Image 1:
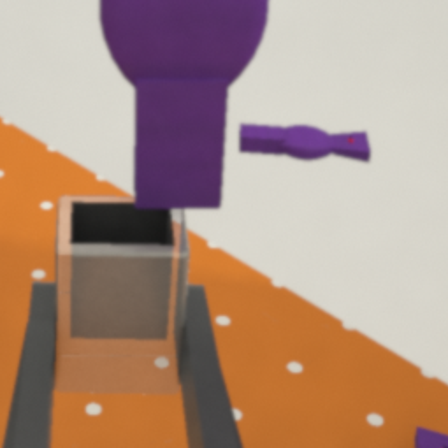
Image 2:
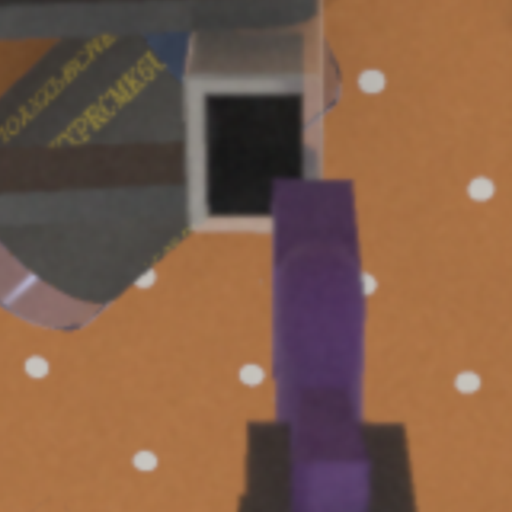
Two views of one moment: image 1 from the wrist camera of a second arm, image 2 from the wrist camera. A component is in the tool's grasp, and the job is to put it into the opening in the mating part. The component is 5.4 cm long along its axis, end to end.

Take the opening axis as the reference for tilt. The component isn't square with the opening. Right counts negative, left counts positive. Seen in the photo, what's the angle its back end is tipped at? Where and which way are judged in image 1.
2°

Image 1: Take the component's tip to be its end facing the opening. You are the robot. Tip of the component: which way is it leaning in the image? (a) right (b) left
a

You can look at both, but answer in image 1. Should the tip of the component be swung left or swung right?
It should be swung left.

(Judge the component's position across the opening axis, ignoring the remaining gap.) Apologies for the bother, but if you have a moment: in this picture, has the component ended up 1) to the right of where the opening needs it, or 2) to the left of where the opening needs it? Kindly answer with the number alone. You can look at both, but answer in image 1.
1

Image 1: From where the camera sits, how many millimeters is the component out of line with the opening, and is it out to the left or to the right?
7.1 mm, to the right

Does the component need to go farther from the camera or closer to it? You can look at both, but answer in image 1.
Closer to the camera, by 6.2 mm.

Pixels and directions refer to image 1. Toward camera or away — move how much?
6.2 mm toward the camera.

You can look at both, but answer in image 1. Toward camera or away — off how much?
6.2 mm away from the camera.
